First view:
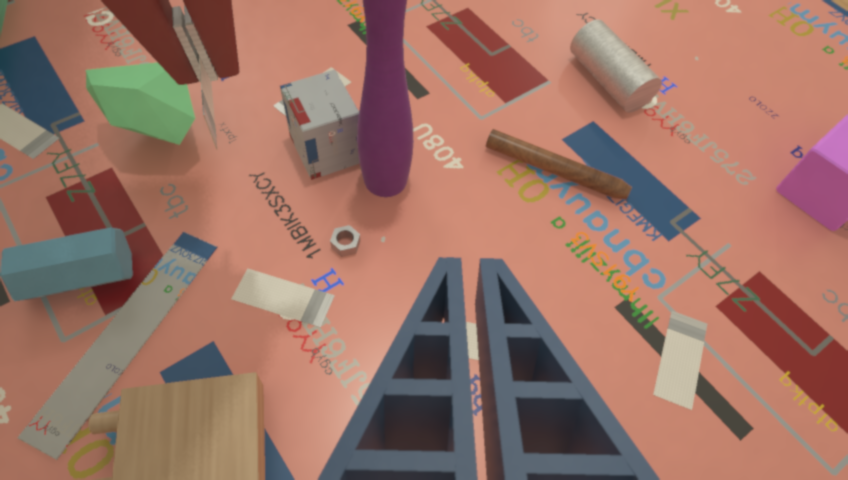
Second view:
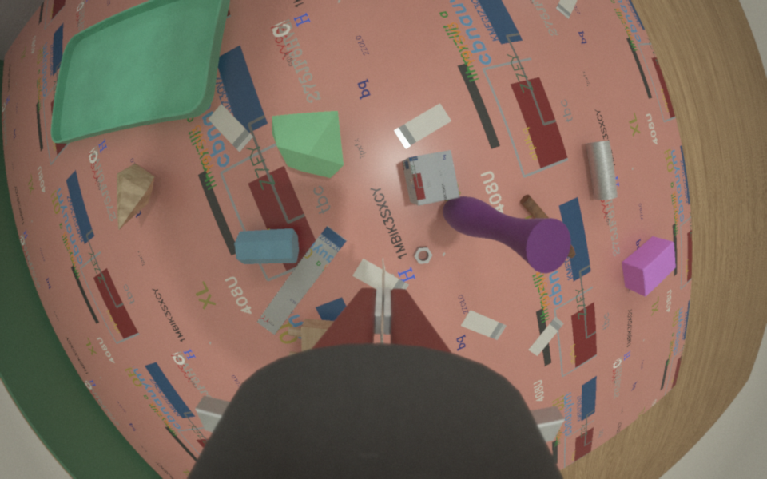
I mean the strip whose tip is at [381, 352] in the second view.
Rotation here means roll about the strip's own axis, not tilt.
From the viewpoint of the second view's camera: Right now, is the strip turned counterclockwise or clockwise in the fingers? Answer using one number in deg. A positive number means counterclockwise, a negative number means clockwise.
4.1

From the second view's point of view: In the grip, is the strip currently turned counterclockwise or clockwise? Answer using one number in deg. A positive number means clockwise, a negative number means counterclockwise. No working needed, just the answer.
-4.1
